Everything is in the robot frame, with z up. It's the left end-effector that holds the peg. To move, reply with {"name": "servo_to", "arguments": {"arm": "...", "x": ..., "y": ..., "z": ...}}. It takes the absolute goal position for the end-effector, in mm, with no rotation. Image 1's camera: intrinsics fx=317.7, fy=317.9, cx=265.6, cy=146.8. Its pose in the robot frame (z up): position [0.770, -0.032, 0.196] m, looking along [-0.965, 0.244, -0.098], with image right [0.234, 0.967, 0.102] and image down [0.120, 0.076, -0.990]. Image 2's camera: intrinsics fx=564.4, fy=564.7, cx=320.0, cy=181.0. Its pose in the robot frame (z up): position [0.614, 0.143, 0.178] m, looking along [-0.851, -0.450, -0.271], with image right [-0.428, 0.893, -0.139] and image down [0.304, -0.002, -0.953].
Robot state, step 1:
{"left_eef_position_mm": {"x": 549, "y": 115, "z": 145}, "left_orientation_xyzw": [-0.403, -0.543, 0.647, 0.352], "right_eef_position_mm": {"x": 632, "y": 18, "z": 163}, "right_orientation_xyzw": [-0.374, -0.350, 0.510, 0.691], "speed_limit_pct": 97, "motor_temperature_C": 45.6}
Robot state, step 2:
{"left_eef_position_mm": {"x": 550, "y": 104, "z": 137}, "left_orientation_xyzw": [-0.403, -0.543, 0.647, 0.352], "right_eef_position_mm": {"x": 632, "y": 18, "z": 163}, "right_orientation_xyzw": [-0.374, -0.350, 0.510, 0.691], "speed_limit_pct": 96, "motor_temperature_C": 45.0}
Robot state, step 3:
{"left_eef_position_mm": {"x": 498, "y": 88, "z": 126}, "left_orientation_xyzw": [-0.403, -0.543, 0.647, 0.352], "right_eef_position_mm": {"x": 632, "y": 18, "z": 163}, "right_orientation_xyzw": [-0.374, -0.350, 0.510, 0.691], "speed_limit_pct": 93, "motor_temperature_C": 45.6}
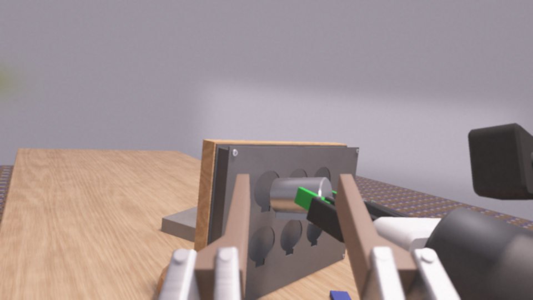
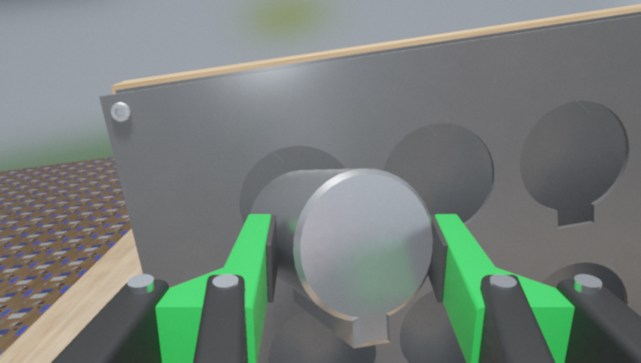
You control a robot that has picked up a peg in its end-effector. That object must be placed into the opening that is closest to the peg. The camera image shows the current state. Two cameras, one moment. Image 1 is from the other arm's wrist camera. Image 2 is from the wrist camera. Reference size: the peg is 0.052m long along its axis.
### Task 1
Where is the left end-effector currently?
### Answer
{"x": 498, "y": 88, "z": 126}
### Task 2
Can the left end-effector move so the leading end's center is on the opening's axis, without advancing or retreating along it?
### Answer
{"name": "servo_to", "arguments": {"arm": "left", "x": 498, "y": 88, "z": 129}}
